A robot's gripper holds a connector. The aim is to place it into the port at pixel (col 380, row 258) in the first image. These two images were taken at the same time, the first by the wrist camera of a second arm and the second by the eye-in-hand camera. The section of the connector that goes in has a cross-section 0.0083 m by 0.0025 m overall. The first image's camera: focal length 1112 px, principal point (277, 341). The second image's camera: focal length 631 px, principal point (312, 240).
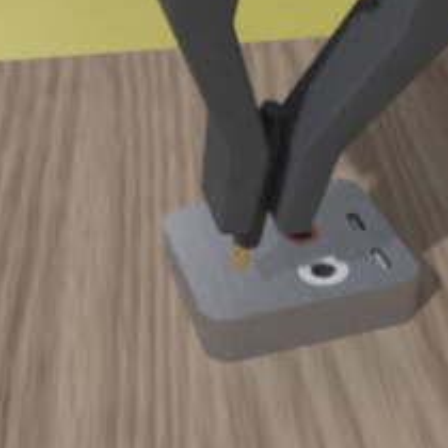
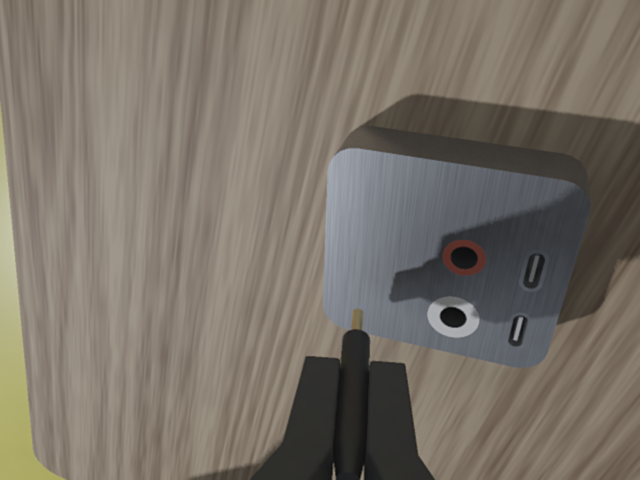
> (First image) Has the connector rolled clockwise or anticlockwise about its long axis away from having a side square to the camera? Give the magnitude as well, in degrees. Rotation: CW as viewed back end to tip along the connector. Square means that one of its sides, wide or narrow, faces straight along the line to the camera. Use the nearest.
Anticlockwise, 24°
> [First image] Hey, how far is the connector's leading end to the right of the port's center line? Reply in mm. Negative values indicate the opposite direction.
-32.5
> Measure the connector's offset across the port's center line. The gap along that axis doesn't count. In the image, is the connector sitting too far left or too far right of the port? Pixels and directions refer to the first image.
Left
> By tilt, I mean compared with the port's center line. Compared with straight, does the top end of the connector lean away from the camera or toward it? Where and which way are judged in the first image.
toward
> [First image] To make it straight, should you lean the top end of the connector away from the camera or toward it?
away
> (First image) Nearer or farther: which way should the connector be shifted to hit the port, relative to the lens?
Farther
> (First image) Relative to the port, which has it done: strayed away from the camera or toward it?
toward
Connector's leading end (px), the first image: (237, 260)
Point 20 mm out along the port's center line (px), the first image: (383, 184)
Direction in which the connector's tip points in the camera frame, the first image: [-0.21, 0.73, 0.65]
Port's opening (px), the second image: (518, 331)
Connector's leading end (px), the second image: (357, 320)
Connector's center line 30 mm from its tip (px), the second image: (350, 438)
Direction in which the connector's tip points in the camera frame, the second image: [0.10, -0.64, 0.76]
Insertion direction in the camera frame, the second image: [0.31, -0.52, 0.80]
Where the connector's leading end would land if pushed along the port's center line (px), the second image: (365, 299)
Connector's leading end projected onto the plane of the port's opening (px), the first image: (239, 289)
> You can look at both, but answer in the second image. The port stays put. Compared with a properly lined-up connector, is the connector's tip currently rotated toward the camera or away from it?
The tip is rotated 6° toward the camera.
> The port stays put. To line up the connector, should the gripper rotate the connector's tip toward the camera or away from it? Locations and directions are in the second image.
Rotate the tip 6° away from the camera.
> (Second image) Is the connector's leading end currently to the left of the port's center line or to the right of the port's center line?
Left
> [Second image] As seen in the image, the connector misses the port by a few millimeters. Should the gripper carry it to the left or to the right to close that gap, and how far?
To the right, 34.3 mm
